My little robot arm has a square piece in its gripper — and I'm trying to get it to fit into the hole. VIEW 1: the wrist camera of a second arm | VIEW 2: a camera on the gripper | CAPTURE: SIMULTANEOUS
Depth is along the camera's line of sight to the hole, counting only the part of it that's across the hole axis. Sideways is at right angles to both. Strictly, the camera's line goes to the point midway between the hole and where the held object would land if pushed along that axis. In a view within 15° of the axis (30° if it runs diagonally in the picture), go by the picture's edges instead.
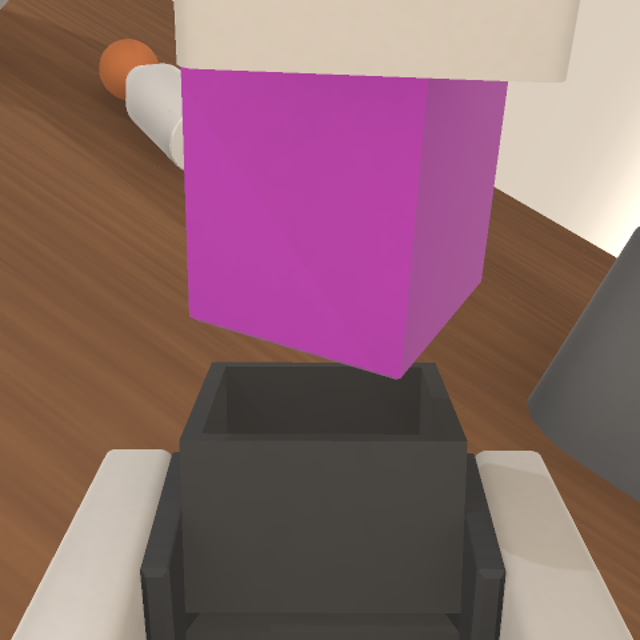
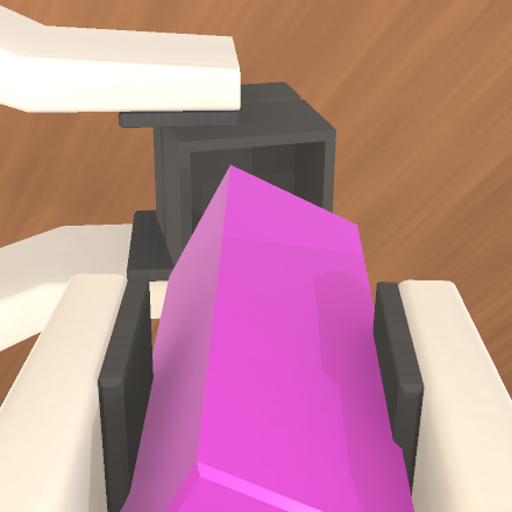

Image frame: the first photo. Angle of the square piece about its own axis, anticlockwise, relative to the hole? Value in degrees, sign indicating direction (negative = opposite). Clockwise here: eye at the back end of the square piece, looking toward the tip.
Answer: -26
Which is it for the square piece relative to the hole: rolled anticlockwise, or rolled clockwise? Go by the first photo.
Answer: Clockwise
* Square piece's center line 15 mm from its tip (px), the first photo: (351, 133)
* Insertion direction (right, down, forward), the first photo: [0.00, 0.97, 0.24]
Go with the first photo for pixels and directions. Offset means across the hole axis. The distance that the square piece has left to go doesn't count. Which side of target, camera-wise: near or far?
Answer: Near.
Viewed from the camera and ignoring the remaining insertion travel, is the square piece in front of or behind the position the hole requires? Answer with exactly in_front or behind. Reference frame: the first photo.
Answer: in_front
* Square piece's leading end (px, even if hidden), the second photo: (262, 248)
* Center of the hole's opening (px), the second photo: (258, 210)
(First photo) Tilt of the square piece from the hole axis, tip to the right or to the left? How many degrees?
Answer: Left, 2°
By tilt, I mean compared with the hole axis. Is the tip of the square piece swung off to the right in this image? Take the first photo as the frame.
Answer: No.
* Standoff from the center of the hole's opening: 8.9 mm
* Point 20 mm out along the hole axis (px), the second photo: (301, 276)
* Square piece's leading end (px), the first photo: (341, 304)
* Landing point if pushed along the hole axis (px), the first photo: (340, 403)
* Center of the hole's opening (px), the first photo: (323, 396)
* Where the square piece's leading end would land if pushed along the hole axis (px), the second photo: (245, 221)
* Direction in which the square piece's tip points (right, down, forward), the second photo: [0.01, -0.40, 0.92]
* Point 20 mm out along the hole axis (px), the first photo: (324, 170)
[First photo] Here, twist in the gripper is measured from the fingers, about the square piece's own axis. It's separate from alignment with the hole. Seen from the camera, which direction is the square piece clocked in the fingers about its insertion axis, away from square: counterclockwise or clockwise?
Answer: clockwise
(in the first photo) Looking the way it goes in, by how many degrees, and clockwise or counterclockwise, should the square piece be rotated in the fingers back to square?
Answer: It should be rotated 26° counterclockwise back to square.
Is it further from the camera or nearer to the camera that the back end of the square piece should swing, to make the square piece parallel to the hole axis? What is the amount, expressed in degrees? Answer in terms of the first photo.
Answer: Further, 16°
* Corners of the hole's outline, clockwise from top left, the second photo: (190, 152), (325, 141), (320, 262), (192, 278)
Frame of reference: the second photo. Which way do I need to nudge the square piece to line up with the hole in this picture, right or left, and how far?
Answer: Right, 2.4 mm
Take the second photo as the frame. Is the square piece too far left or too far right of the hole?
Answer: left
